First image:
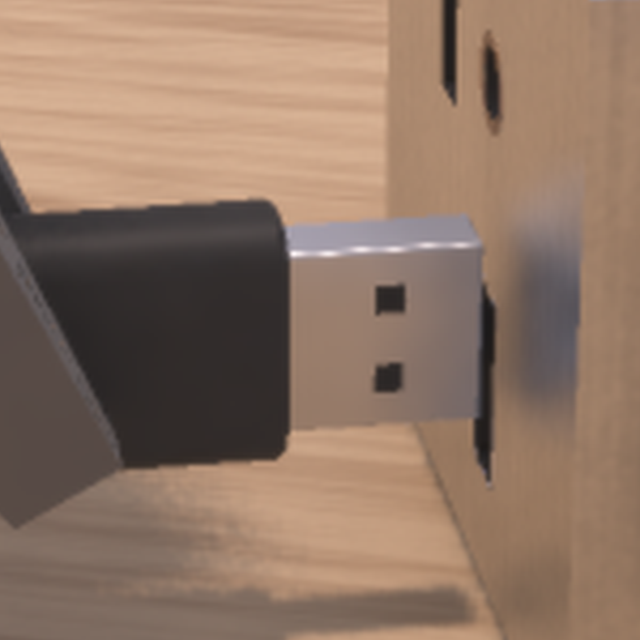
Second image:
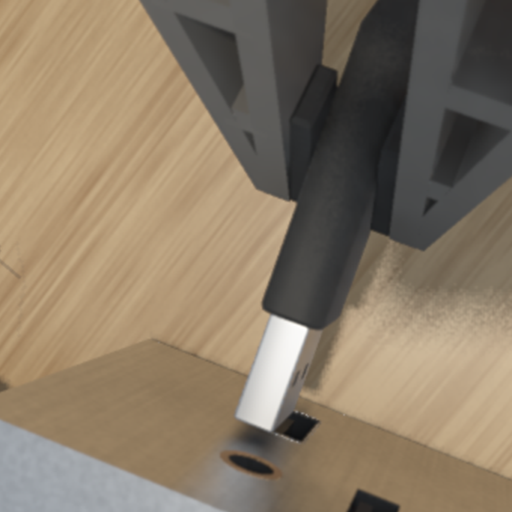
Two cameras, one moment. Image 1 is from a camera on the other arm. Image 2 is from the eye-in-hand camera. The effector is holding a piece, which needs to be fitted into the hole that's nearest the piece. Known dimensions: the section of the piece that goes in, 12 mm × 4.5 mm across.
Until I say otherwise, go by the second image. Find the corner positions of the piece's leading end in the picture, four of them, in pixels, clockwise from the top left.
(232, 418), (258, 398), (293, 412), (271, 433)
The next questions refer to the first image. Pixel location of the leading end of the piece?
(474, 316)
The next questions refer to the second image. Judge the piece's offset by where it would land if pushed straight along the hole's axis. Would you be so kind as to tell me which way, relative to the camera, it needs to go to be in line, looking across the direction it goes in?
Away from the camera
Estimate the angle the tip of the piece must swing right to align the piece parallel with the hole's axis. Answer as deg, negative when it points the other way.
0.0
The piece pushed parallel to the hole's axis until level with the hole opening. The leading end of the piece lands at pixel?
(260, 425)
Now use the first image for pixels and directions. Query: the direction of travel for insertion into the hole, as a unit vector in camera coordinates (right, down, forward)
[1.00, -0.06, 0.07]
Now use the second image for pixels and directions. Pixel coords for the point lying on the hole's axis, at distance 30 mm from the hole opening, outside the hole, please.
(379, 180)
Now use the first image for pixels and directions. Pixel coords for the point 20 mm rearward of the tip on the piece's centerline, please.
(150, 337)
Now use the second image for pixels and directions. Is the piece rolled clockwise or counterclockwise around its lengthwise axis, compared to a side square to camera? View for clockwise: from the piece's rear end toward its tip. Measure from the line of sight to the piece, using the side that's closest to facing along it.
clockwise
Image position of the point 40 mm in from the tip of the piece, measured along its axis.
(388, 71)
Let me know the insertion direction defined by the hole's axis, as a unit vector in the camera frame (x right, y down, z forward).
[-0.34, 0.94, 0.10]
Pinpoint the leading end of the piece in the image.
(264, 414)
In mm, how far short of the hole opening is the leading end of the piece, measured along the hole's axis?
1 mm
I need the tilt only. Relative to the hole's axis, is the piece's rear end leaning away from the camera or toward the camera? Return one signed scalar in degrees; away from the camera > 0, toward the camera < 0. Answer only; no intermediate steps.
0.0
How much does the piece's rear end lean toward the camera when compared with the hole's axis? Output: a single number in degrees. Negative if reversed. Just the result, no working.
0.0
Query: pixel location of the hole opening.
(291, 423)
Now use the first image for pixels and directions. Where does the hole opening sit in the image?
(485, 380)
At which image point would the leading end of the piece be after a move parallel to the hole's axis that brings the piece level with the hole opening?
(495, 315)
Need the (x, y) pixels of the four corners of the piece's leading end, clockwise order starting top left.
(468, 212), (484, 243), (480, 420), (465, 387)
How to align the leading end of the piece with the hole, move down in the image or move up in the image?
down
